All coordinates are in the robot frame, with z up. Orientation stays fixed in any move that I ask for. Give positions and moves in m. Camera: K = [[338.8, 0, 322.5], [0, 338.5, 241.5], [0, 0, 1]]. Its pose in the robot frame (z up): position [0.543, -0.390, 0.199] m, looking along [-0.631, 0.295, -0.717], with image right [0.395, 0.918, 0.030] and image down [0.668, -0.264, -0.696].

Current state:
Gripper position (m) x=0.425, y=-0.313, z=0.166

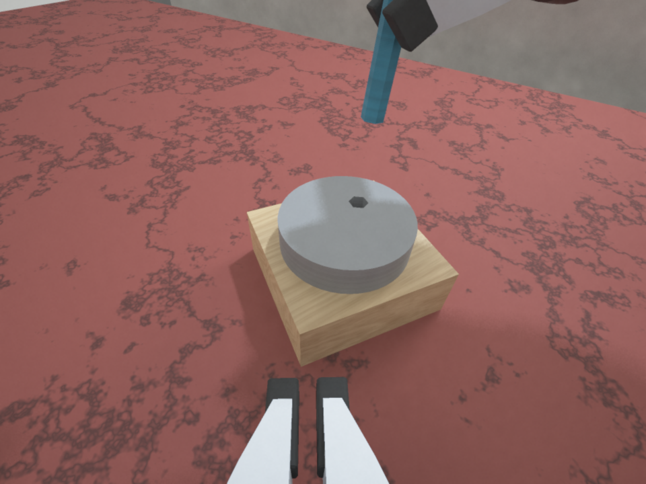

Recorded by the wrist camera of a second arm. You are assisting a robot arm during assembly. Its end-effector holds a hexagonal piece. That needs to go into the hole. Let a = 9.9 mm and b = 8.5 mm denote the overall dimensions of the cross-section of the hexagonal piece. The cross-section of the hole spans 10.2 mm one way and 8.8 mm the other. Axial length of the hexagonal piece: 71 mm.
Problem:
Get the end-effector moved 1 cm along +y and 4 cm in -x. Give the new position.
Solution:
x=0.385, y=-0.303, z=0.166
